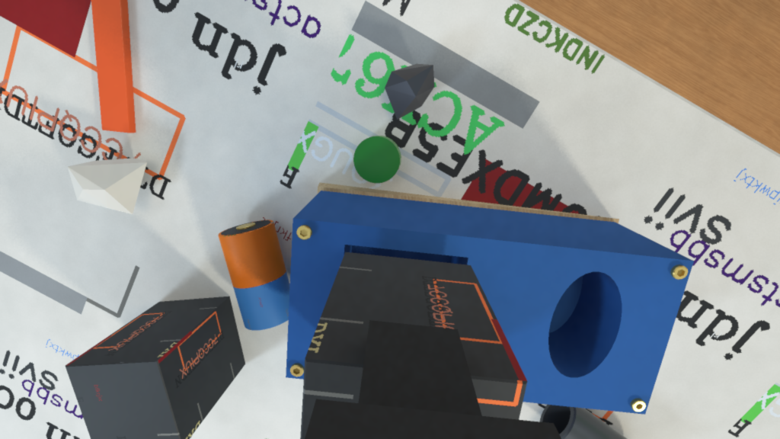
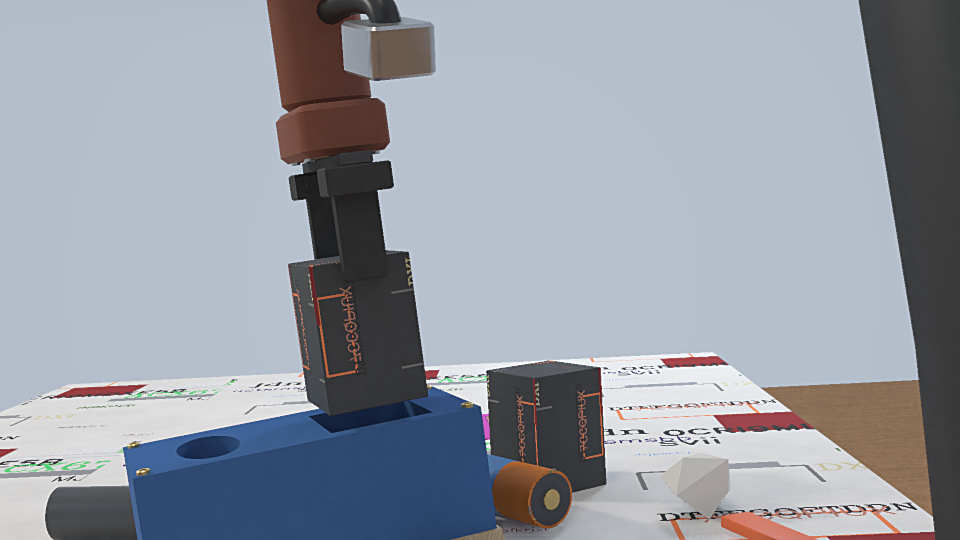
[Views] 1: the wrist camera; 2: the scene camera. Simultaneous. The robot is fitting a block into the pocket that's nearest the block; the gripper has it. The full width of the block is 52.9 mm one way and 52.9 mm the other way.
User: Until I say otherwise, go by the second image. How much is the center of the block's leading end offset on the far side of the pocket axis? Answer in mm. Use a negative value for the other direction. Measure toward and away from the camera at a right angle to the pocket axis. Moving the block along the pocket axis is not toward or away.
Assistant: -0.9
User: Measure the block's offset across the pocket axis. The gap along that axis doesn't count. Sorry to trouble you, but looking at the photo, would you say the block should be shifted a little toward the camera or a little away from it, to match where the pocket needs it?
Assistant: away
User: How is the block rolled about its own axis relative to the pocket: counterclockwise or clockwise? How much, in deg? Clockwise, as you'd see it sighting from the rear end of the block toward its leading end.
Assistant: 0°
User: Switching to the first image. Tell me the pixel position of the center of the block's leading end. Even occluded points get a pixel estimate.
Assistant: (401, 315)
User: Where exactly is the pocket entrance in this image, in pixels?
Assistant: (399, 307)
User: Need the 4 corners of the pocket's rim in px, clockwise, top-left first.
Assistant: (344, 244), (468, 257), (450, 365), (335, 353)
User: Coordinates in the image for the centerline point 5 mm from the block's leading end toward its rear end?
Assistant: (401, 320)
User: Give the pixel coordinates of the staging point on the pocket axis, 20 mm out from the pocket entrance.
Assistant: (400, 330)
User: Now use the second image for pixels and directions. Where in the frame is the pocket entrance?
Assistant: (369, 414)
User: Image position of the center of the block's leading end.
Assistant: (366, 399)
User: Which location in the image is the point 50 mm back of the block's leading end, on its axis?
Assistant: (353, 306)
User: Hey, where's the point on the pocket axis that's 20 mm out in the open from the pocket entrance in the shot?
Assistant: (364, 377)
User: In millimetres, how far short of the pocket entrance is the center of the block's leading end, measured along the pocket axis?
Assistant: 8.6 mm
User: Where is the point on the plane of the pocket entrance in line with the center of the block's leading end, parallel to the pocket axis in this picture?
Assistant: (368, 414)
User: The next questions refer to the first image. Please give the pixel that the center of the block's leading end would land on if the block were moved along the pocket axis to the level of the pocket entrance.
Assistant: (400, 305)
